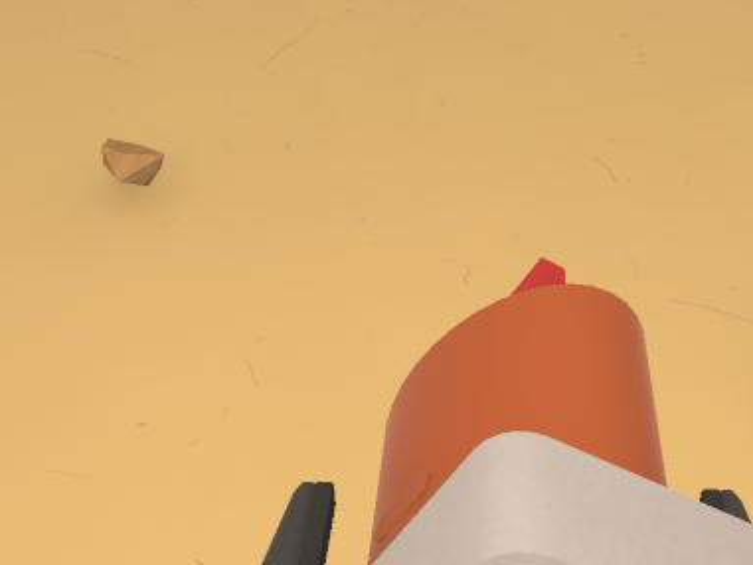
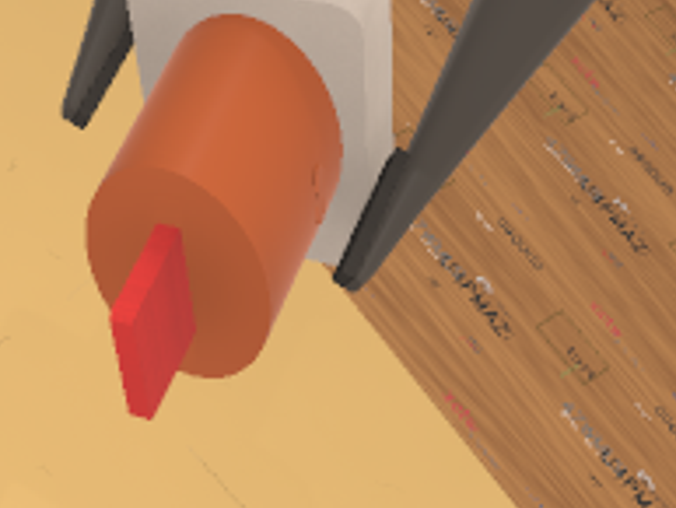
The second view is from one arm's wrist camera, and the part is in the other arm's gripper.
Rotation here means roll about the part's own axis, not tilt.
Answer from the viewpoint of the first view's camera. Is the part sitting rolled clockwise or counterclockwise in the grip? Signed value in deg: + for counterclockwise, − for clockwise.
-30
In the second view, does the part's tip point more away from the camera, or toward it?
Toward
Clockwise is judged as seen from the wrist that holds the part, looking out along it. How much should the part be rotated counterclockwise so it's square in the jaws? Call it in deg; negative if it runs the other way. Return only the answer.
30
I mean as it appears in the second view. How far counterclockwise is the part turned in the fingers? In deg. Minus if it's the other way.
30
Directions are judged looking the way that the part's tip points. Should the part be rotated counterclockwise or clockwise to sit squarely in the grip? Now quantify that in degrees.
30° counterclockwise
